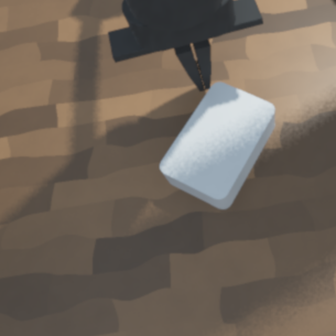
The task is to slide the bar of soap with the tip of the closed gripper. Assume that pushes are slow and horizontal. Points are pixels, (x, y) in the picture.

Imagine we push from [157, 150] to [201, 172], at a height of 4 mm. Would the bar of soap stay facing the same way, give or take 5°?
No.
